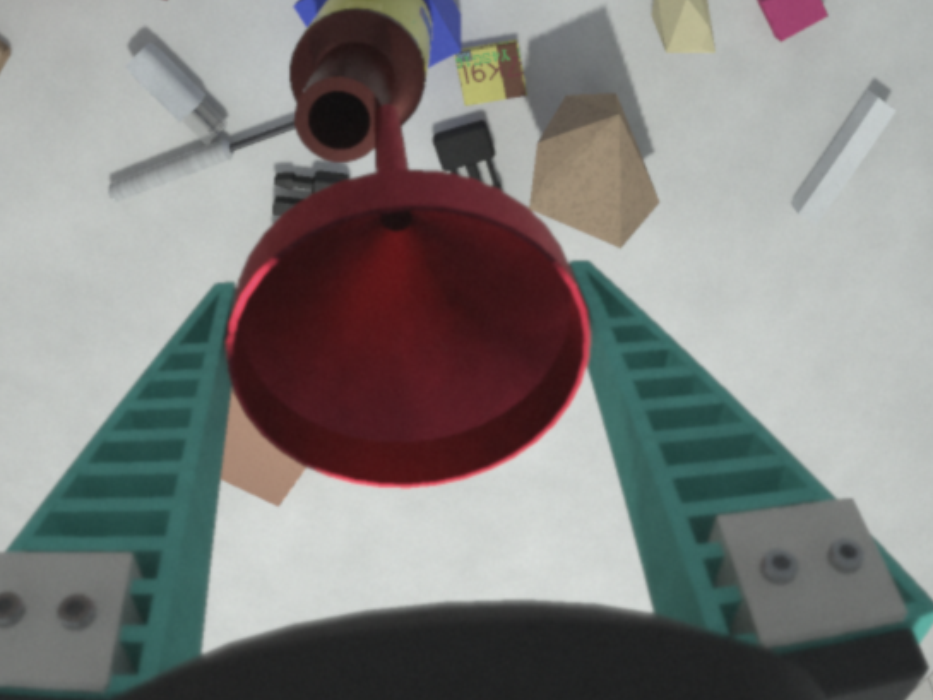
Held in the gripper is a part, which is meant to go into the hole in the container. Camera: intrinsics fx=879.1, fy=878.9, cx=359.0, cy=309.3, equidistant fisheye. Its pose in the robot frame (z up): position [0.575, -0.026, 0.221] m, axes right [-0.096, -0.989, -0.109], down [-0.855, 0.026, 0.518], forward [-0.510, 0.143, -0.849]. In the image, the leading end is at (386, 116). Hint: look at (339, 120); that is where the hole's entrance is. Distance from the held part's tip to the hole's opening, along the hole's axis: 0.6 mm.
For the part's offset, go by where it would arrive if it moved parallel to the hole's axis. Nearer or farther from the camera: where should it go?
farther
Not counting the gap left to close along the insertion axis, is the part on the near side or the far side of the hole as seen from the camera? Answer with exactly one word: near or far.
near
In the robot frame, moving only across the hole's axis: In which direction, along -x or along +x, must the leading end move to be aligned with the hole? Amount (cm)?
0.06 cm -x
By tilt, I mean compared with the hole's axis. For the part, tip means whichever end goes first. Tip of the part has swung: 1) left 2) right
1
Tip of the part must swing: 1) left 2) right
2
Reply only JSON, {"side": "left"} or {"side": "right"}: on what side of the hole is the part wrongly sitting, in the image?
{"side": "right"}
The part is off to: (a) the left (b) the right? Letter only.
b
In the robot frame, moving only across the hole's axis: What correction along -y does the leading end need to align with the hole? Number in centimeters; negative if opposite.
-1.12
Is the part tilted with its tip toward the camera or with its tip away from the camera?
It's tilted 3° with its tip toward the camera.
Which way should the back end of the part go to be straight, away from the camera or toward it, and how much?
Toward the camera, 3 degrees.
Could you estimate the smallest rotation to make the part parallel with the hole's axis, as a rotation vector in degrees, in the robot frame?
[-6, 6, 0]
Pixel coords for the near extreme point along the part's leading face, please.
(390, 104)
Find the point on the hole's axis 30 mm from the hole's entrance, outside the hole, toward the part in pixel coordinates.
(319, 169)
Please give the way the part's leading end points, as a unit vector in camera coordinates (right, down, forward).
[-0.01, -0.59, 0.81]
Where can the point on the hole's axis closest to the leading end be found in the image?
(338, 121)
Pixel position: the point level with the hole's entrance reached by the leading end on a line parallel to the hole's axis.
(387, 115)
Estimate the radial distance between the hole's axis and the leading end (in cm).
1.12
